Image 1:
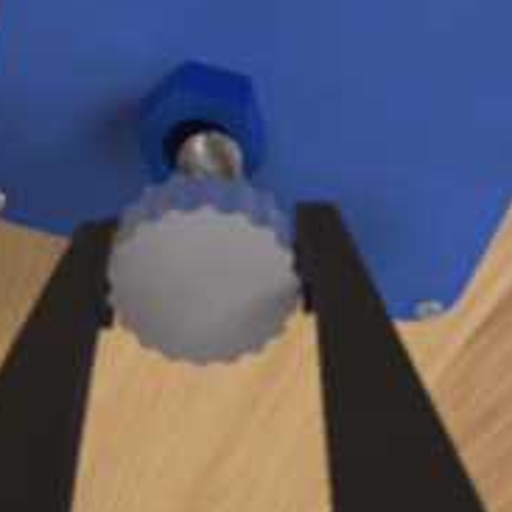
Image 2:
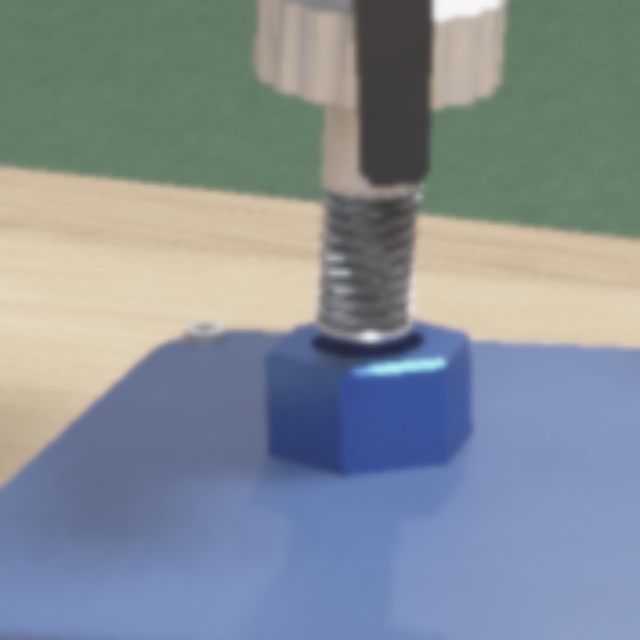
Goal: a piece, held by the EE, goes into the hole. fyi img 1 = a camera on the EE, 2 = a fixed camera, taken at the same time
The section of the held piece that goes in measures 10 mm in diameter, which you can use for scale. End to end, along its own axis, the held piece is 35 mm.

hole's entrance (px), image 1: [198, 149]
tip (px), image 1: [210, 160]
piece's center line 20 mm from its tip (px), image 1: [206, 228]
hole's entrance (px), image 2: [367, 341]
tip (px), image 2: [362, 326]
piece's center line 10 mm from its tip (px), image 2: [368, 230]
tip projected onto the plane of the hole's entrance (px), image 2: [363, 347]
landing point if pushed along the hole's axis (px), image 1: [211, 152]
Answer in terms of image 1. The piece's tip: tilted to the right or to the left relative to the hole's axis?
left
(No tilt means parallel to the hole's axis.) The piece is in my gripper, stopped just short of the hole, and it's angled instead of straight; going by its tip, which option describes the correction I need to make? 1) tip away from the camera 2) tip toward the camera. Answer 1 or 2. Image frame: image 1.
2
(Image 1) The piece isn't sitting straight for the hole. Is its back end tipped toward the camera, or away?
Toward
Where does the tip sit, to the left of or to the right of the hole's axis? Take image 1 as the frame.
right
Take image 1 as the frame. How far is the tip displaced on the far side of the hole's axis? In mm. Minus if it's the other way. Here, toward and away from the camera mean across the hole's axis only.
0
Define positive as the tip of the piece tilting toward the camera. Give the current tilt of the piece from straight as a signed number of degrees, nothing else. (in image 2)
-3
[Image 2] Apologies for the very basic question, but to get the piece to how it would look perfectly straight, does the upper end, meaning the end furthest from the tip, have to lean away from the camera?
Yes
